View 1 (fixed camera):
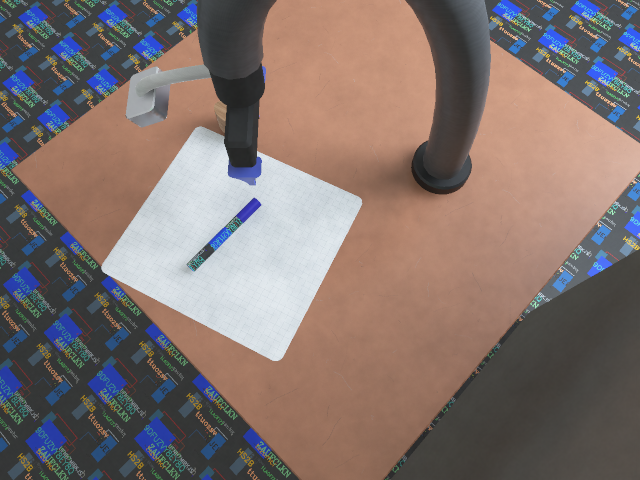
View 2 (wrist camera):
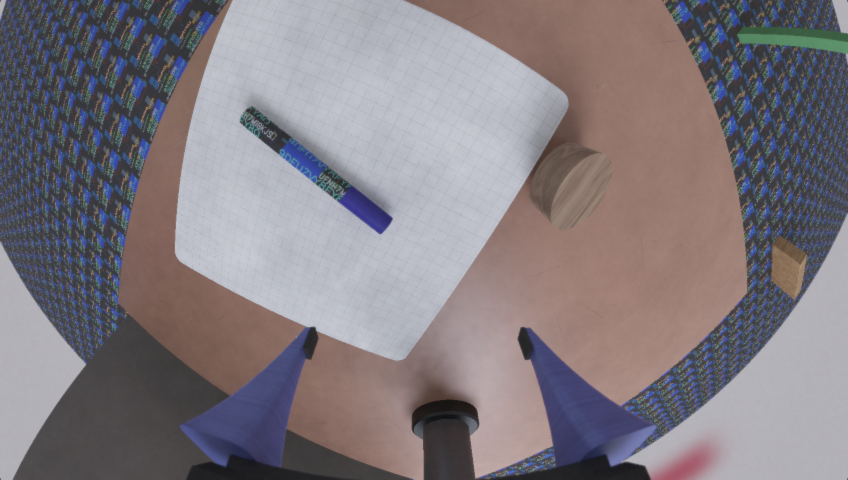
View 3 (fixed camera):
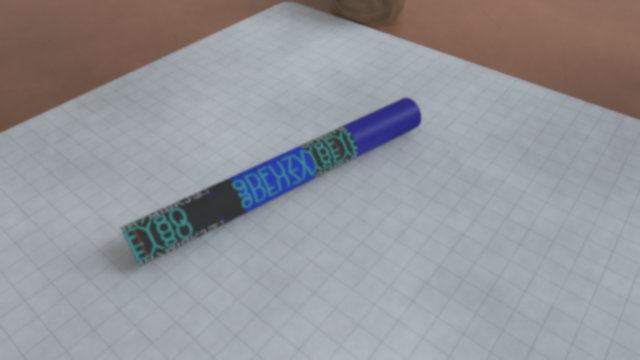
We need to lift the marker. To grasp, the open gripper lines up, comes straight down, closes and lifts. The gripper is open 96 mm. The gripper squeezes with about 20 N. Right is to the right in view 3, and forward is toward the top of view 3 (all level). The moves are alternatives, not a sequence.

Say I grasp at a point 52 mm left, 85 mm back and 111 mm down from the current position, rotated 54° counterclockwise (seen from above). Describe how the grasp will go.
It's held firmly, and lifts cleanly.

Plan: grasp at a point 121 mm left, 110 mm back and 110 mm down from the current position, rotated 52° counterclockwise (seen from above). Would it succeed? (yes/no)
yes

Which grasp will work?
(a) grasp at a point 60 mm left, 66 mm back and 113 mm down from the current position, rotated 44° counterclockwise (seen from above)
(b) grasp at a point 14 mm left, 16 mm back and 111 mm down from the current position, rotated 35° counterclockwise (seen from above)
(a)

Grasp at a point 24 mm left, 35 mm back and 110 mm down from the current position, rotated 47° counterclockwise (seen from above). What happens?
It's held firmly, and lifts cleanly.

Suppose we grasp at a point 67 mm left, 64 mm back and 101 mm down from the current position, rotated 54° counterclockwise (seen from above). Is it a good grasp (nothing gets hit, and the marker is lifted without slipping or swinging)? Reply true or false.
false

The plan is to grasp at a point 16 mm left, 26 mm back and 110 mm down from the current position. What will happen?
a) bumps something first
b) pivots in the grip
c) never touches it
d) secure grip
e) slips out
e

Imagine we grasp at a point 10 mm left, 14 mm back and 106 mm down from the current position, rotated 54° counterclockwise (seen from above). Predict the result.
The fingers miss it, and close on air.

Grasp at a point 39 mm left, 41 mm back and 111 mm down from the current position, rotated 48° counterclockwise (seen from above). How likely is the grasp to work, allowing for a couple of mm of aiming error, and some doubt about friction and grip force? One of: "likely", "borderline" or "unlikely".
likely

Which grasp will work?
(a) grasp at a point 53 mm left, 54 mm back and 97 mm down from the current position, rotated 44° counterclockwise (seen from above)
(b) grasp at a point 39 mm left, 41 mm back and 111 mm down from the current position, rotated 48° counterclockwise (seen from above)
(b)
